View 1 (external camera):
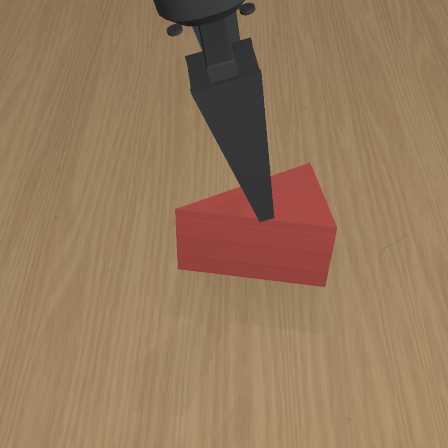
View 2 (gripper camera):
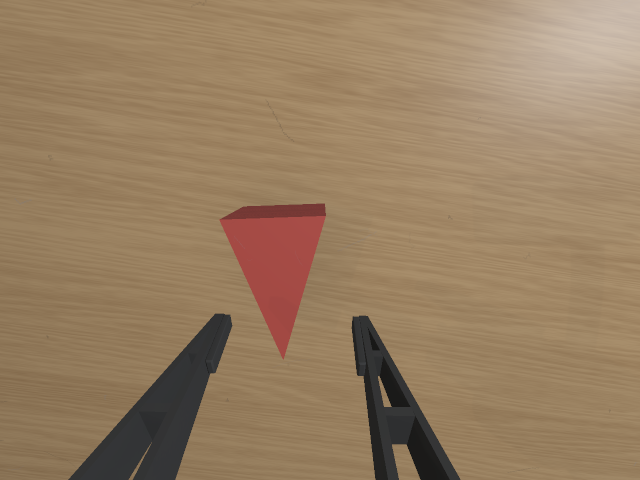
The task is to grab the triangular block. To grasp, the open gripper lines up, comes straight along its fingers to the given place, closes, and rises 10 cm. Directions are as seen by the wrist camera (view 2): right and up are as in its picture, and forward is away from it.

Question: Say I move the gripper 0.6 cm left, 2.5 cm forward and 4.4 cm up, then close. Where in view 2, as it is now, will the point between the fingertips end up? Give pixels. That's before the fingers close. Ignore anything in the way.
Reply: [284, 207]

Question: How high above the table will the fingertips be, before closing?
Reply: 2.8 cm

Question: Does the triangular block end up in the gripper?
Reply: No.
